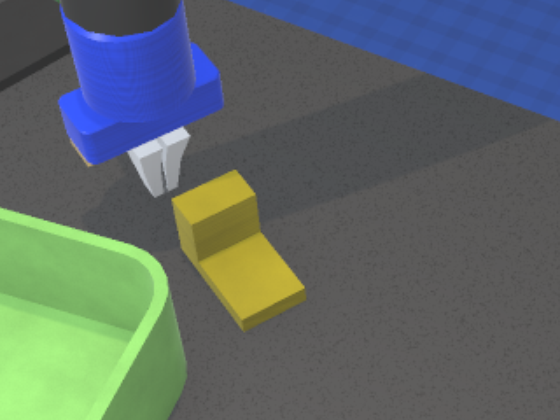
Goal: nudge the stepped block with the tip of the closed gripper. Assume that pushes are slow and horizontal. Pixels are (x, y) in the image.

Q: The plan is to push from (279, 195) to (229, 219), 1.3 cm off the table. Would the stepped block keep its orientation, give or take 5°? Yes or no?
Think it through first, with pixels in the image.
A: In the image, it goes mostly left.
The center of mass is at (230, 243). Projected to the push's height, it's at (231, 248).
The push's line passes above the center of mass.
Pushing left, above the center of mass, turns it counterclockwise.
Answer: No
